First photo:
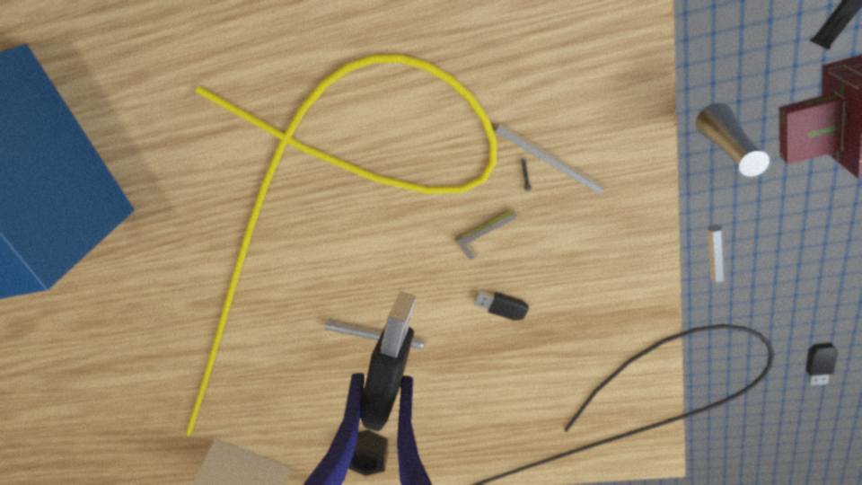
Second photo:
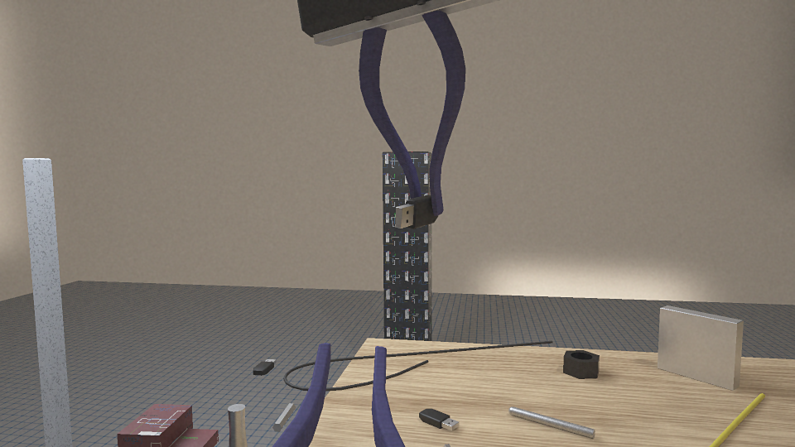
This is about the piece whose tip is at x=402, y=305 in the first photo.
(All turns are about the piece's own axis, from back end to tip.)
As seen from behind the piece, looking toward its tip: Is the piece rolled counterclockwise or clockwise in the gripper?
Counterclockwise
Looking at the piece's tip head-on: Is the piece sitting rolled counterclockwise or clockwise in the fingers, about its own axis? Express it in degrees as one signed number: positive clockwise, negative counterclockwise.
+12
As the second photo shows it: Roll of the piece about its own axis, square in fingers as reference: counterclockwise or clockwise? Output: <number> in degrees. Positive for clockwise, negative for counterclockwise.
+12
